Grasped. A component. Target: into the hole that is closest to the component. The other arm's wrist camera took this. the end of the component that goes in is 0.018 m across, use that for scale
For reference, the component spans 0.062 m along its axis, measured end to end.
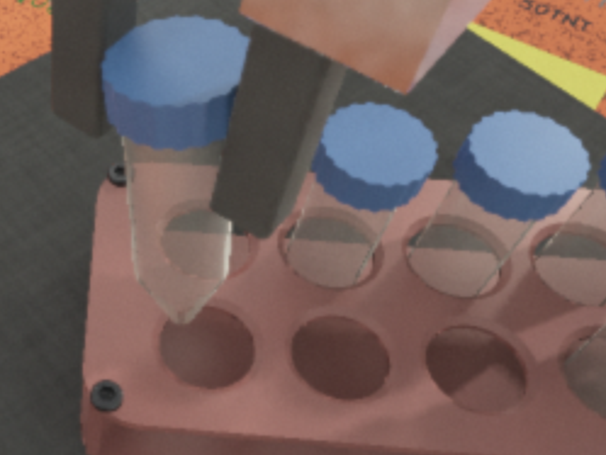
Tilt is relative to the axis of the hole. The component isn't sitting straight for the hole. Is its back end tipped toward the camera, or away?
Away
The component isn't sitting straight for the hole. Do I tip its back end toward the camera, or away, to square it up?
Toward
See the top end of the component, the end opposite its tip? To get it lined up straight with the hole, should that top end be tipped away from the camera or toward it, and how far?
Toward the camera, 4 degrees.
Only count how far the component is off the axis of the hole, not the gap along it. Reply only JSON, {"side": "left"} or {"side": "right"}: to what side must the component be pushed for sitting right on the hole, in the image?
{"side": "right"}
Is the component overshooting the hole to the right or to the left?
left
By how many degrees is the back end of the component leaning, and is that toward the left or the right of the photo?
9°, toward the left.
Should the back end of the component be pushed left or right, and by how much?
Right, 9°
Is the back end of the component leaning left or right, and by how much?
Left, 9°
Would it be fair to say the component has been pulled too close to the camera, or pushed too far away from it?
pulled
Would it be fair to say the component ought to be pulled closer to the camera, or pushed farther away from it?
pushed
